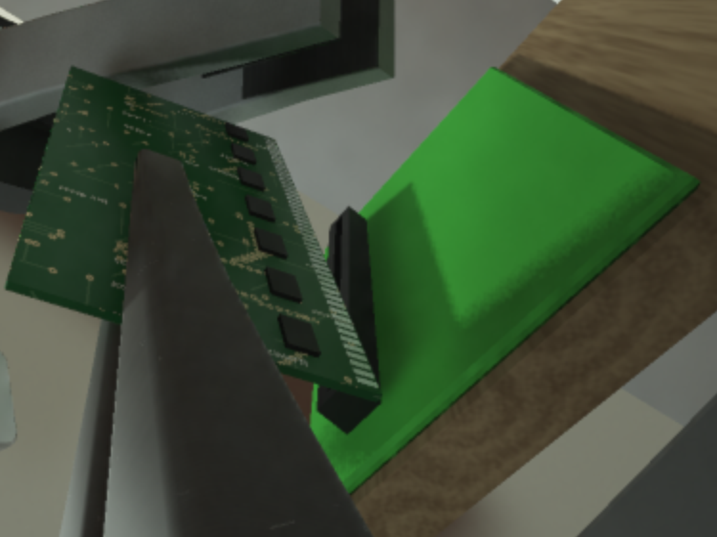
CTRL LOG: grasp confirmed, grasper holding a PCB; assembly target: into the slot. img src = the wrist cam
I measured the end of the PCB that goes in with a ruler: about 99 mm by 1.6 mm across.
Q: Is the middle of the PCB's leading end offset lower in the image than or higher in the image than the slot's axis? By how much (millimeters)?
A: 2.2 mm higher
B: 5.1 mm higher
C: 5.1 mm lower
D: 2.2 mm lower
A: B

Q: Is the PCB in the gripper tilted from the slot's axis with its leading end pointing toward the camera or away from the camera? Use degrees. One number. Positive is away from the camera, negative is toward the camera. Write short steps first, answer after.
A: If it were straight, the PCB would be seen about 80° from end-on
It's seen about 67° from end-on
Its rear end leans 80 - 67 = 13° toward the camera, so its leading end points away from the camera
Final answer: 13

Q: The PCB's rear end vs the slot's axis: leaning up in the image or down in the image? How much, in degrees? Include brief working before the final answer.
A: Leading end at (312, 233)
50 mm back along its center line: (89, 157)
If it were straight, that would be at (126, 90)
The difference has a component of 73.6 px down in the image
At about 4.82 px/mm, that's 73.6 / 4.82 = 15.3 mm
Its rear end leans asin(15.3 / 50) = 18° that way, so its leading end points up in the image
Final answer: Down, 18 deg

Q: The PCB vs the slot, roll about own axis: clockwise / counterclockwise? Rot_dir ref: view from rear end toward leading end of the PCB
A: Clockwise

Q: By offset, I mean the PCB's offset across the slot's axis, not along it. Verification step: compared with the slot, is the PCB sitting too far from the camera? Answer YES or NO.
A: NO

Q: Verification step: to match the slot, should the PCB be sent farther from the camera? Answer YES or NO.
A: YES
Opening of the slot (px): (336, 280)
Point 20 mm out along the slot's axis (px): (271, 230)
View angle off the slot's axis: 77 deg
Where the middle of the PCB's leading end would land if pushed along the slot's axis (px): (373, 280)
